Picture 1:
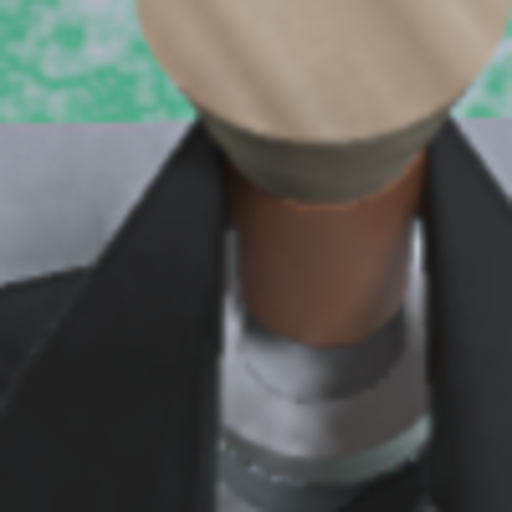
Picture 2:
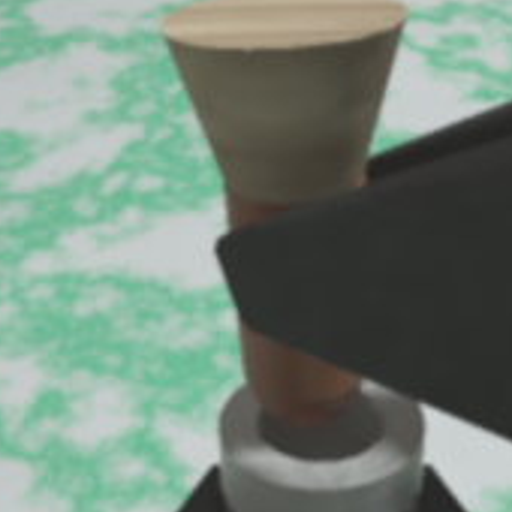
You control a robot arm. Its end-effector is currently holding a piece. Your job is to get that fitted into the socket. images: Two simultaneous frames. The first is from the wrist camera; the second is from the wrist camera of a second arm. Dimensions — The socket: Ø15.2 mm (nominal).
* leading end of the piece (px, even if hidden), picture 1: (324, 298)
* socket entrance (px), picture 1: (322, 321)
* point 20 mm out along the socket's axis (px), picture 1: (322, 230)
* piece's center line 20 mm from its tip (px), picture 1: (324, 192)
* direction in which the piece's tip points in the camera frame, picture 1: [0.02, 0.51, 0.86]
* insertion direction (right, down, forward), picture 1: [0.01, 0.47, 0.88]
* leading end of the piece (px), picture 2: (308, 412)
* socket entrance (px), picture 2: (321, 421)
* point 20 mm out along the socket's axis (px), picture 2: (321, 281)
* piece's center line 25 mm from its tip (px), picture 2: (297, 231)
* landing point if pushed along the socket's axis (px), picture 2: (308, 414)
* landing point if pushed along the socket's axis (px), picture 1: (324, 299)
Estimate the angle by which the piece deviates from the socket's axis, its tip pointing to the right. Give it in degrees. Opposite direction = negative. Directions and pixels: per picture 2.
3
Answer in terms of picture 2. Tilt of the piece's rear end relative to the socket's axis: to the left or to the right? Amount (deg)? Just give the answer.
3° left
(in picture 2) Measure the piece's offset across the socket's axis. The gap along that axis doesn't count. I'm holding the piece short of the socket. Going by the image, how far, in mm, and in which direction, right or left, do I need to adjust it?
2 mm, right
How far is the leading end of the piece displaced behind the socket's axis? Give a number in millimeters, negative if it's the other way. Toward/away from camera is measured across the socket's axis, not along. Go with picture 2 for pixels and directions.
1
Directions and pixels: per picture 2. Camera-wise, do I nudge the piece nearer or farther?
nearer
